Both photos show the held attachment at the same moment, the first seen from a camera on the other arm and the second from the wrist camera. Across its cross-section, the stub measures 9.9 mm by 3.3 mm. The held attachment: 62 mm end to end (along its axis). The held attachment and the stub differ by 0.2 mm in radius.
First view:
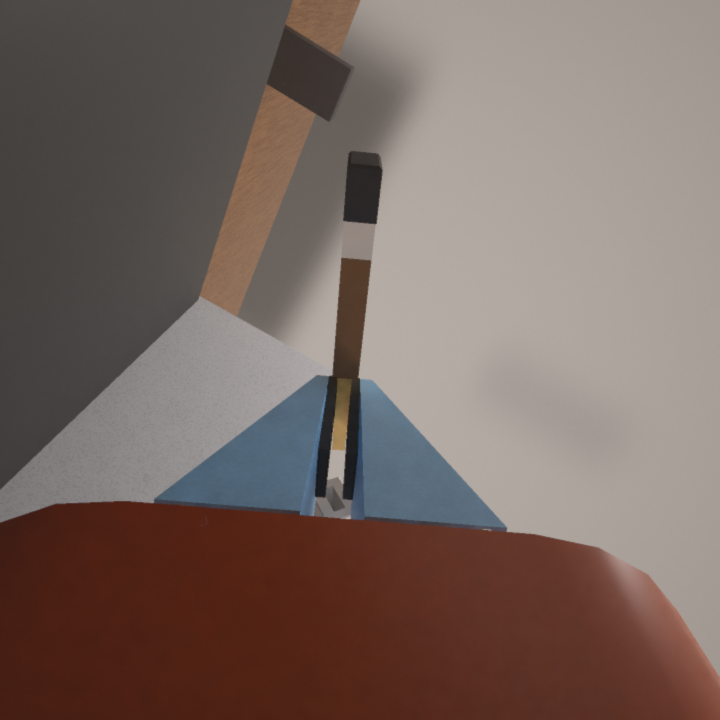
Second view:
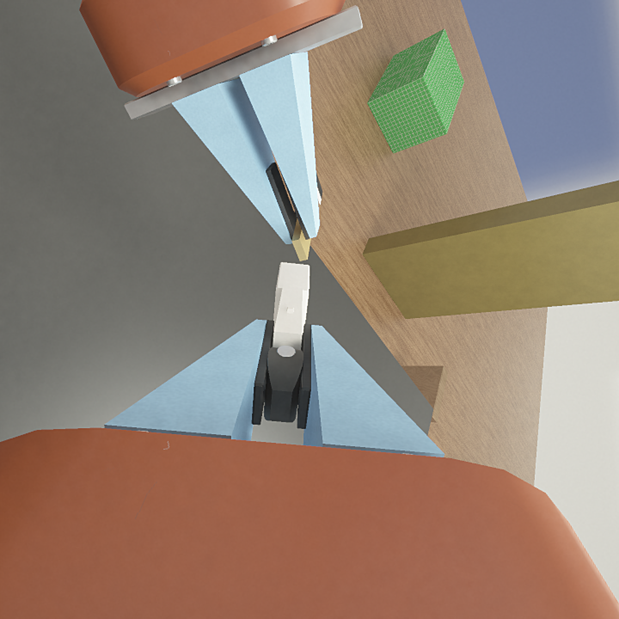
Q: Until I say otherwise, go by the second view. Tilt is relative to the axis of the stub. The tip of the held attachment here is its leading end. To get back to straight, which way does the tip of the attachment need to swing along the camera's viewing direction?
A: Toward the camera
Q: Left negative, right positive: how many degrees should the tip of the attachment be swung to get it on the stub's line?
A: 3°
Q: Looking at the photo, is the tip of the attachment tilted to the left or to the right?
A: To the left.
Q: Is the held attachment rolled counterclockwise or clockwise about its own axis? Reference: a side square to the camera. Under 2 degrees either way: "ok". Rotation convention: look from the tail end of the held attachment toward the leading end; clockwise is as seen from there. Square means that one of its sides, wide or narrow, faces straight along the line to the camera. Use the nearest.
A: ok
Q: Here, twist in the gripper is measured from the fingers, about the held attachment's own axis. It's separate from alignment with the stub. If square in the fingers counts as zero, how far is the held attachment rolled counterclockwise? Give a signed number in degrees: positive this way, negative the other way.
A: 0
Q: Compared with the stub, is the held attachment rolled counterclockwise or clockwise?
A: Clockwise
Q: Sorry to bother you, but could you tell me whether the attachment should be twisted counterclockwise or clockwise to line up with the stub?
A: Counterclockwise
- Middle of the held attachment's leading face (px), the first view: (333, 498)
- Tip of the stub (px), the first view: (339, 437)
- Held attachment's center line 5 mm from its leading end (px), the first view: (333, 510)
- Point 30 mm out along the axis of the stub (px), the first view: (332, 511)
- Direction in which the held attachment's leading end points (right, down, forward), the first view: [-0.01, -0.89, -0.46]
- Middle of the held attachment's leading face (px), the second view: (293, 284)
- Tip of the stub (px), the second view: (299, 250)
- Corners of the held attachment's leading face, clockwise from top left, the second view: (280, 261), (309, 264), (304, 305), (277, 302)
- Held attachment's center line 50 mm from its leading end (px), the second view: (284, 373)
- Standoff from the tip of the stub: 24 mm
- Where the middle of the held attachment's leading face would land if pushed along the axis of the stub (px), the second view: (299, 250)
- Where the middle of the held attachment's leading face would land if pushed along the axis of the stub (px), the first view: (339, 437)
